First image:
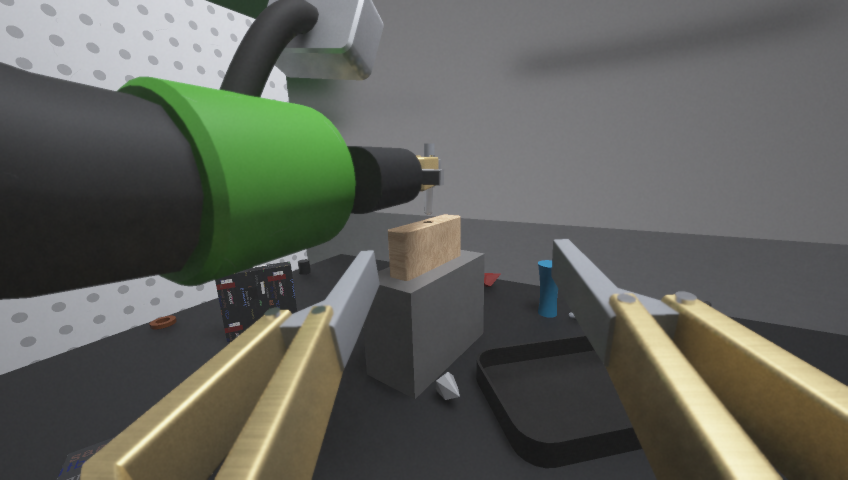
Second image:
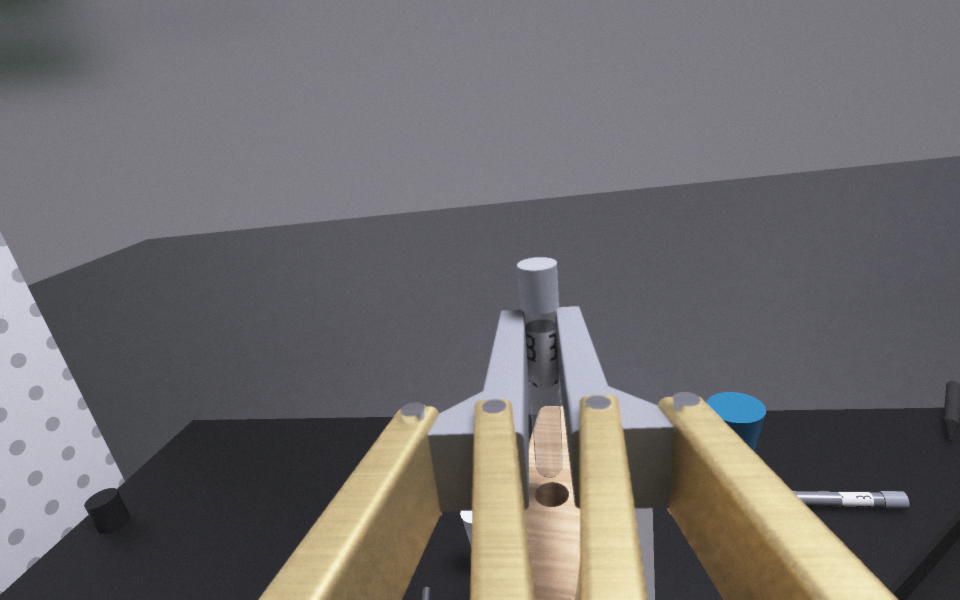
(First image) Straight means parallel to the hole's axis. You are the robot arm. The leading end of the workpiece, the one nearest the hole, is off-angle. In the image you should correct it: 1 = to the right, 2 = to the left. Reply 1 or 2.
1
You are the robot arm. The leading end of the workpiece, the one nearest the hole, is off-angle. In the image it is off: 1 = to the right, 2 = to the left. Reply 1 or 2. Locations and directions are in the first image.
2
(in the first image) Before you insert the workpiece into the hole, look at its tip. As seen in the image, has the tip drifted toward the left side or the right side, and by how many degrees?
The left side, 2 degrees
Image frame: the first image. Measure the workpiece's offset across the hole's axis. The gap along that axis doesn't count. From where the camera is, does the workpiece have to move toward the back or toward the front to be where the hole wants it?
front
